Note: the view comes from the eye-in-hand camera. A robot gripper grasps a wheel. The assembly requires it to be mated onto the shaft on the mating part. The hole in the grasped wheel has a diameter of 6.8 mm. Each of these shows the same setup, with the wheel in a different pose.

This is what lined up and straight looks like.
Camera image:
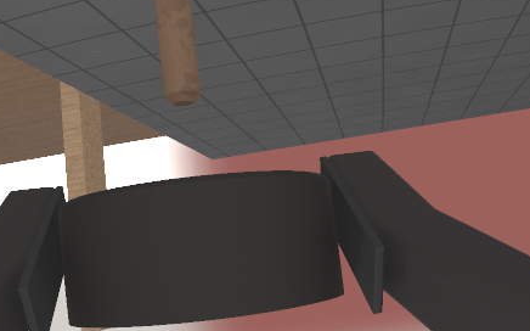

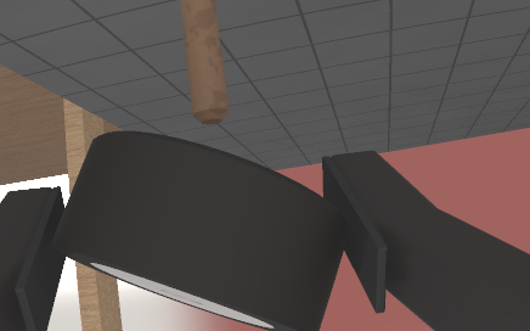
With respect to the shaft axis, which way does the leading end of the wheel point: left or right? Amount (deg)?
right, 25 deg
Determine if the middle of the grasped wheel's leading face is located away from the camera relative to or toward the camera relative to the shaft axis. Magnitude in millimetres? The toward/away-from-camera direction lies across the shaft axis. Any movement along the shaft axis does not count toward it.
toward, 0.1 mm
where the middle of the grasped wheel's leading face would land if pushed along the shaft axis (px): [211, 121]
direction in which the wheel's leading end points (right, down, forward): [0.32, -0.90, 0.28]

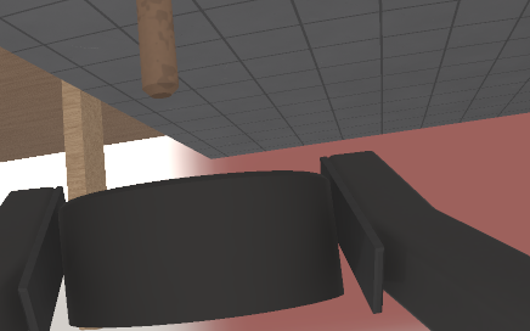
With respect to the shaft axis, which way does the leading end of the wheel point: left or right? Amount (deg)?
left, 1 deg
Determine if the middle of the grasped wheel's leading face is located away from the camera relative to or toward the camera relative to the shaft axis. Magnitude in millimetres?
away, 0.6 mm
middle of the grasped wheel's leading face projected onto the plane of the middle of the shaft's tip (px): [184, 94]
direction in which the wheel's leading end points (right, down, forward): [-0.12, -0.98, 0.18]

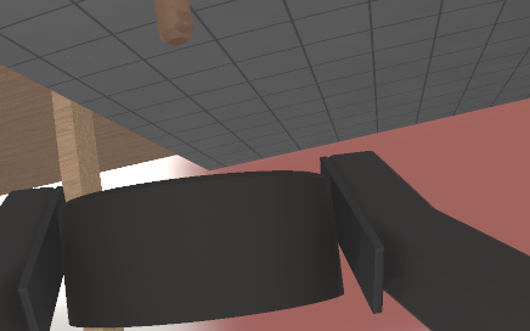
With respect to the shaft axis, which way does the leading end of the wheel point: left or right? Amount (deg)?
right, 3 deg
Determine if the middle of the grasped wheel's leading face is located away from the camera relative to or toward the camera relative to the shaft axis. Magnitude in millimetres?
away, 1.0 mm
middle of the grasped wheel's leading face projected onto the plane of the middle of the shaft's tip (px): [168, 45]
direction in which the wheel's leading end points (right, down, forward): [-0.12, -0.98, 0.18]

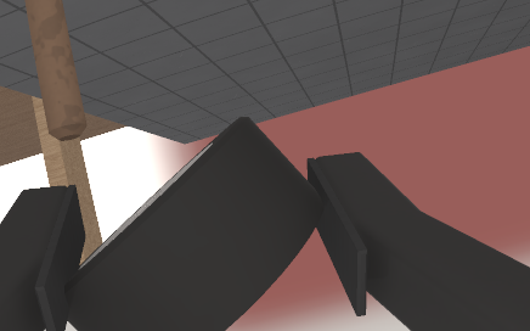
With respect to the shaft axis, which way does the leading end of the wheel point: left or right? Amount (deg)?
left, 30 deg
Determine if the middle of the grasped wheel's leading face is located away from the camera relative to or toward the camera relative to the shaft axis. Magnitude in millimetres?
away, 5.6 mm
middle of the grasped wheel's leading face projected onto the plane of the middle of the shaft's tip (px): [128, 132]
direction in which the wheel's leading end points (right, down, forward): [-0.68, -0.73, -0.04]

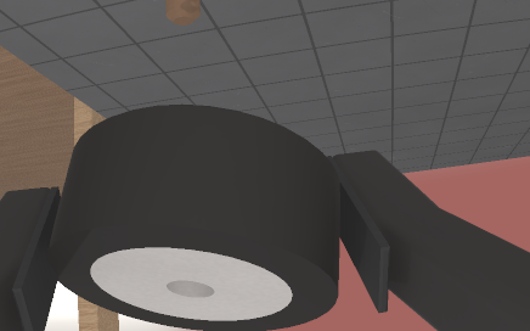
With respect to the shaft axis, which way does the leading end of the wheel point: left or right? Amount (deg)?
right, 10 deg
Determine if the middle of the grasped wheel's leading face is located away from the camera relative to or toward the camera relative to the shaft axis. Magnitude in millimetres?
away, 0.5 mm
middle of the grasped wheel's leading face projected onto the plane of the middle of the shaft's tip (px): [194, 21]
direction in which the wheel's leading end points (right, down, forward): [0.11, -0.84, 0.53]
